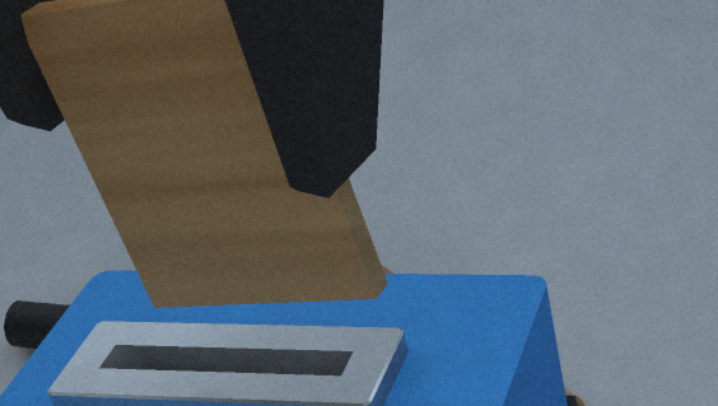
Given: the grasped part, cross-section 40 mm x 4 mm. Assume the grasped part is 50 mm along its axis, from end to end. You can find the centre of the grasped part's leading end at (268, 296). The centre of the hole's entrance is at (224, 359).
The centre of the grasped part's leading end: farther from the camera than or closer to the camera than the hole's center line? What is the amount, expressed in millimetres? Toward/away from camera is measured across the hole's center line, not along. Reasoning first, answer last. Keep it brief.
Leading end at (268, 296), hole at (224, 359)
Gap along the axis ≈ 13.4 mm
Pushed straight in, it lands at (289, 365)
Its miss has a component of 25.2 px closer to the camera
Scale that way ≈ 3.65 px/mm
Offset = 25.2 / 3.65 = 6.9 mm
Answer: Closer, 6.9 mm
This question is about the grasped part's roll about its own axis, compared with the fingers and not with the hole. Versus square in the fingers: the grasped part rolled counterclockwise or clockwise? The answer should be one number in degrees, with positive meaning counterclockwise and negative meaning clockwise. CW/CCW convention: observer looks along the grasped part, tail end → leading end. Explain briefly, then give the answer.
Across its leading end, its midline runs from (161, 301) to (383, 291)
Square in the fingers, that would run from (170, 291) to (374, 302)
So it's rolled about 8° counterclockwise
Answer: +8
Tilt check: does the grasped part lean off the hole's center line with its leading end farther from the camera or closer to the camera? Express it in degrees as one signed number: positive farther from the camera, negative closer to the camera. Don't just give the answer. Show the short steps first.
Leading end at (268, 296)
30 mm back along its center line: (193, 121)
If it were straight, that would be at (214, 123)
The difference has a component of 10.0 px farther from the camera
At about 3.17 px/mm, that's 10.0 / 3.17 = 3.2 mm
Its tail end leans asin(3.2 / 30) = 6° that way, so its leading end points closer to the camera
Answer: -6
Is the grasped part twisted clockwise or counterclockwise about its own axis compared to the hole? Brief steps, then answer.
Across its leading end, its midline runs from (161, 301) to (383, 291)
Matched to the hole, that would run from (155, 308) to (387, 284)
So it's rolled about 6° clockwise
Answer: Clockwise
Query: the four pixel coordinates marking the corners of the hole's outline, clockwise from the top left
(115, 344), (353, 351), (341, 375), (98, 368)
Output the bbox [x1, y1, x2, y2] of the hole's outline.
[98, 344, 353, 375]
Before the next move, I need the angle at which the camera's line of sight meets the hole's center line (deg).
55°
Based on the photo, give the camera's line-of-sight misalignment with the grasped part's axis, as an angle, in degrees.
63°
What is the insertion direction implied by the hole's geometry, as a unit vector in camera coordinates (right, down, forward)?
[0.14, 0.80, 0.59]
